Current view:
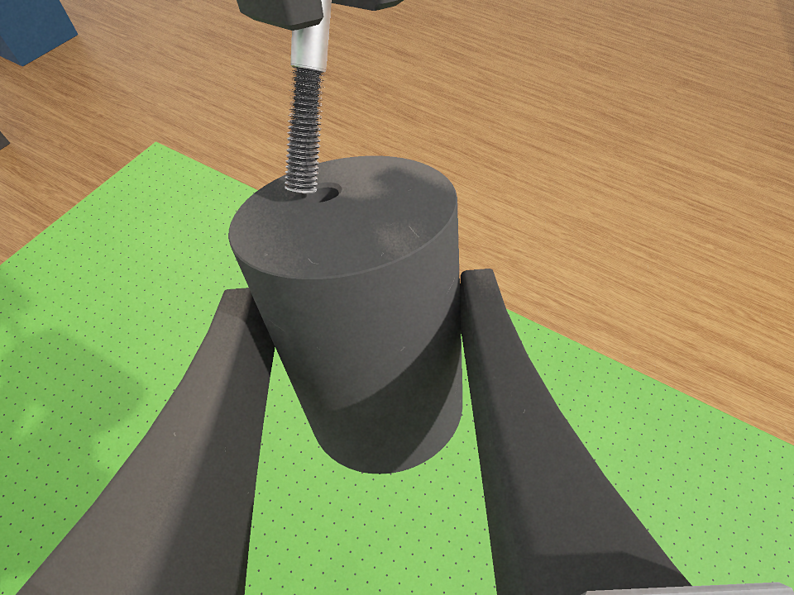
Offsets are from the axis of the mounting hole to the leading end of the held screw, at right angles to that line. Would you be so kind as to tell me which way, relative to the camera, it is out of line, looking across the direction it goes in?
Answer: Toward the camera
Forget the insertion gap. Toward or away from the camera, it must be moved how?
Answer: Away from the camera
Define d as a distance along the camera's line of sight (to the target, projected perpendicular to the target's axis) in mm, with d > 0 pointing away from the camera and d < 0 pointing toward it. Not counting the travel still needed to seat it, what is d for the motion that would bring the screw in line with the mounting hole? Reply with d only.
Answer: 0.7
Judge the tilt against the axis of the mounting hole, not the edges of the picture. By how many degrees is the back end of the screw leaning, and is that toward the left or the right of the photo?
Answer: 19.1°, toward the right.
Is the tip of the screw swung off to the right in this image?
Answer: No.
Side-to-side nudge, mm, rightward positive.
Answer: 3.6 mm
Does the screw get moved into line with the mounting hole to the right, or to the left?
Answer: right
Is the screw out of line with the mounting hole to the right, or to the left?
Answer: left
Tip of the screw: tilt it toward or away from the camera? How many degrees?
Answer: Away, 14.0°
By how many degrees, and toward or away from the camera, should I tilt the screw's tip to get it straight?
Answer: 14.0 degrees, away from the camera.
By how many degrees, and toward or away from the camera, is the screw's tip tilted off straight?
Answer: 14.0 degrees, toward the camera.
